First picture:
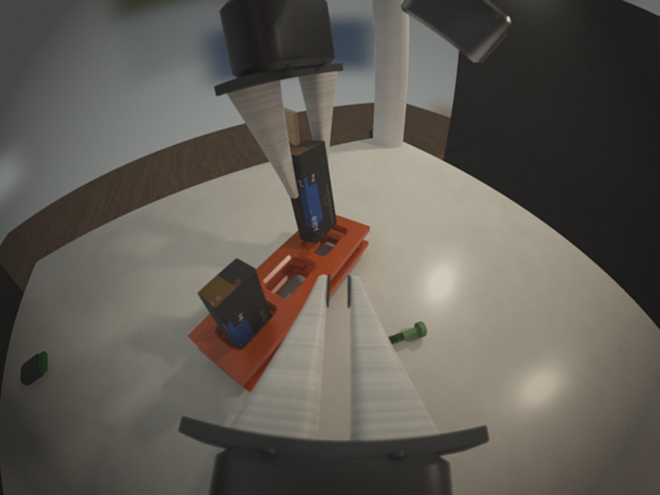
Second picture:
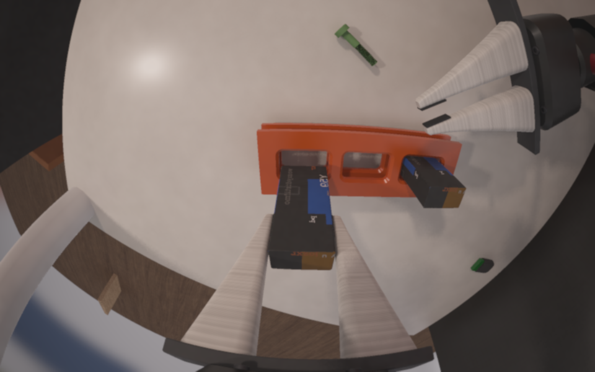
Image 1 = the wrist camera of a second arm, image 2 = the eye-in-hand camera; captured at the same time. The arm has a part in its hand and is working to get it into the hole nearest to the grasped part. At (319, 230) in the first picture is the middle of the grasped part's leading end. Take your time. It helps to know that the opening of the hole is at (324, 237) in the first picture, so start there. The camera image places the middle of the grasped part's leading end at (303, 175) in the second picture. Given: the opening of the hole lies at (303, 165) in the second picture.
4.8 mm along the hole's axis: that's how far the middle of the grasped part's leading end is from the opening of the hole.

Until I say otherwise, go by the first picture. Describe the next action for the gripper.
Tilt the part's back end 6° right and 4° towards the camera, pivoting on its leading end. Shift the part 4.1 mm right and 2.9 mm towards the camera. Then slide it straight in.
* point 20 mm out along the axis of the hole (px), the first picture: (323, 216)
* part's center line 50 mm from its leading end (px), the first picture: (307, 171)
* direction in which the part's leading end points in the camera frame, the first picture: [0.13, 0.78, 0.62]
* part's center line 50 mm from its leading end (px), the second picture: (302, 232)
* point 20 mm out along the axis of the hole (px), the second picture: (303, 179)
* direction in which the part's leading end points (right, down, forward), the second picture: [0.04, -0.63, 0.78]
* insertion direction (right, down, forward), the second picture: [0.04, -0.52, 0.85]
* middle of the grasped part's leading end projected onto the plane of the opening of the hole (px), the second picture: (303, 172)
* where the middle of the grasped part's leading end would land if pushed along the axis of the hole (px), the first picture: (319, 235)
